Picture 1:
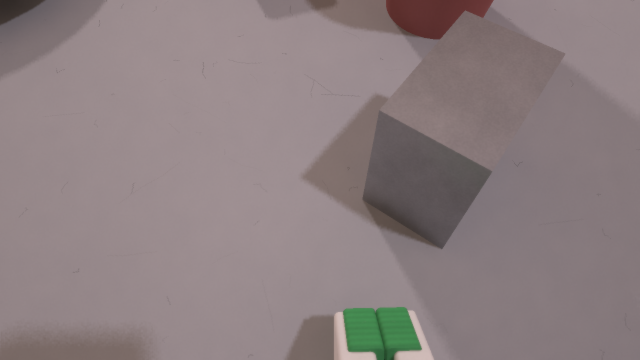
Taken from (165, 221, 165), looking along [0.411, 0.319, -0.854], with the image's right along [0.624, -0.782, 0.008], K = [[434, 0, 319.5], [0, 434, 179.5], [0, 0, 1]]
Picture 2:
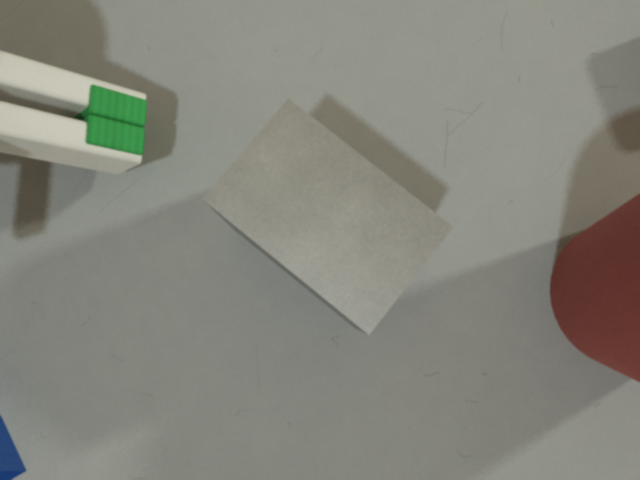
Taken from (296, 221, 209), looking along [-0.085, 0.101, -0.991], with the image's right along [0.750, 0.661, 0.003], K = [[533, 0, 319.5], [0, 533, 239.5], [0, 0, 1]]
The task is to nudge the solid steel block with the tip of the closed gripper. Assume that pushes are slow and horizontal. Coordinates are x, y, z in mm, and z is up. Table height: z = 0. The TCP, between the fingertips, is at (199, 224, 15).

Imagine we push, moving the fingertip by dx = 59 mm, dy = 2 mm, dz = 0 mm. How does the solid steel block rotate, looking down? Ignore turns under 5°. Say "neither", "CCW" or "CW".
CCW

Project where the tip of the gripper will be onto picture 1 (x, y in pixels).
(457, 214)

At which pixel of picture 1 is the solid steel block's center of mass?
(453, 134)

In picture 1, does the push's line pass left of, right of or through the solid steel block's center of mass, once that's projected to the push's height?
Right of it

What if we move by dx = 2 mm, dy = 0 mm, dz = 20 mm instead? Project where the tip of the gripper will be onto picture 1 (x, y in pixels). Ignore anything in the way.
(386, 321)

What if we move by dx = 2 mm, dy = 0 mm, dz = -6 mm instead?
(375, 340)

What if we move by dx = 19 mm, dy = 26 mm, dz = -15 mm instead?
(344, 267)
